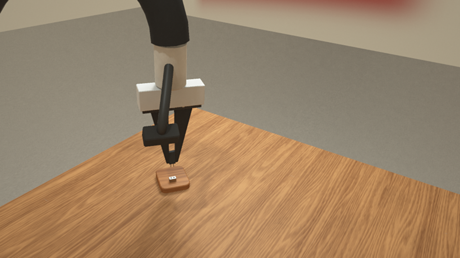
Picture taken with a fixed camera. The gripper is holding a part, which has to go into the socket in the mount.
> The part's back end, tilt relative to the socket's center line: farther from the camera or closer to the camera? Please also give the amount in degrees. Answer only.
0°
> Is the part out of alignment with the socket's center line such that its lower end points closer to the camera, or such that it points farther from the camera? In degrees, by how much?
0°
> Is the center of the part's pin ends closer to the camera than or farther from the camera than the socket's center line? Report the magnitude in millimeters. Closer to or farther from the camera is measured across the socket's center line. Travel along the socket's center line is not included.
Unclear from this view: somewhere between 9.0 mm closer and 5.0 mm farther. I'd look again from closer, or from another side.
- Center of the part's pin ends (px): [172, 166]
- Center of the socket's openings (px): [172, 177]
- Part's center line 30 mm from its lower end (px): [171, 152]
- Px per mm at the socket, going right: 0.6
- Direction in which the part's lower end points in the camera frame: [-0.04, 0.88, 0.48]
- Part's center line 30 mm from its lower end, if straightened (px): [171, 152]
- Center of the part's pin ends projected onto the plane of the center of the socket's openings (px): [172, 177]
